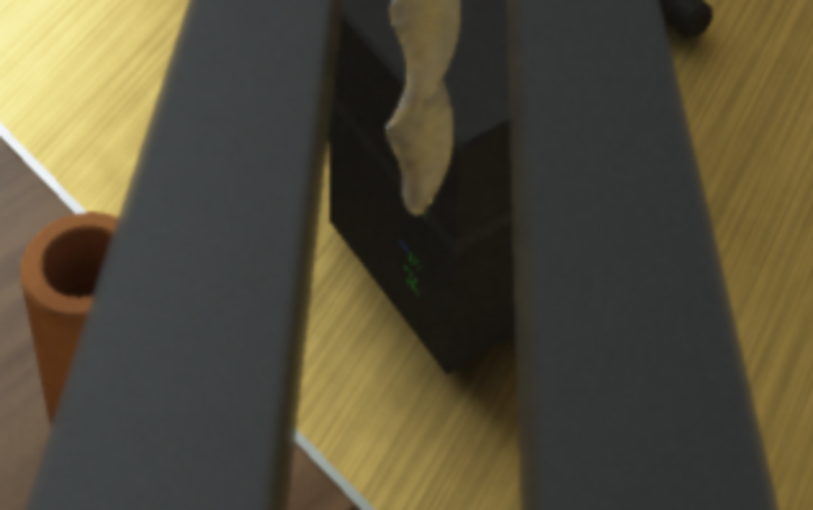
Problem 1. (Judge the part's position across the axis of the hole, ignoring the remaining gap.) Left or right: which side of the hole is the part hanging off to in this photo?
right

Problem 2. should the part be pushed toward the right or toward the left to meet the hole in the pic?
toward the left

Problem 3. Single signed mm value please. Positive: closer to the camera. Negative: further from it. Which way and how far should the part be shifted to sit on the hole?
1.5

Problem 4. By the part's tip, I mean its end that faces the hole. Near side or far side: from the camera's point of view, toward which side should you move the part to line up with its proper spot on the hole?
Near side
